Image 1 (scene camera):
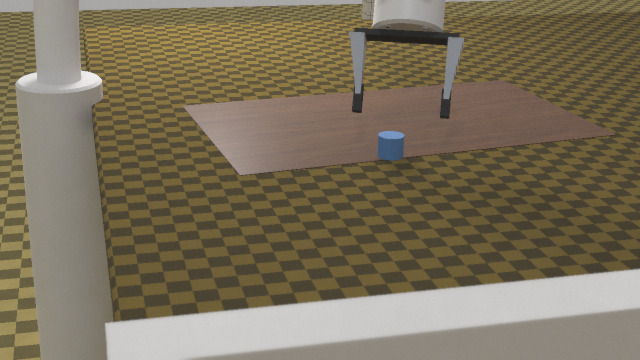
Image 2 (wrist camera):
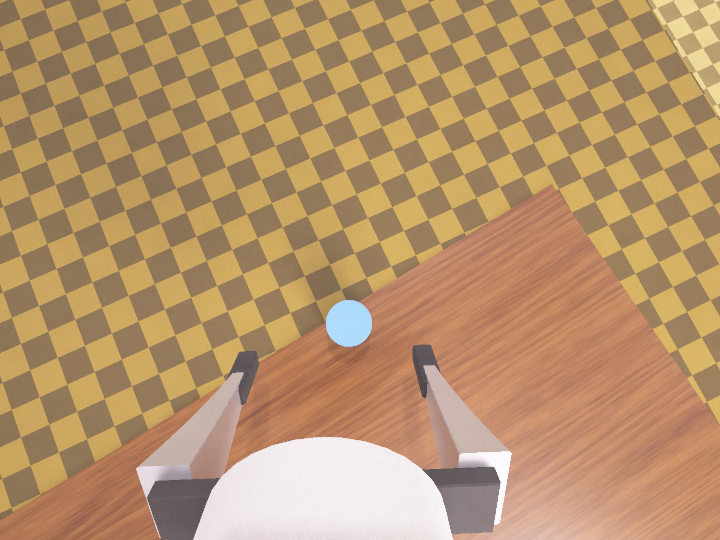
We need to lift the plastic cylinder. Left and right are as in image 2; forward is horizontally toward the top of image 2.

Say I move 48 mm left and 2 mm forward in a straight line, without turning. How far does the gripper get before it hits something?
All the way
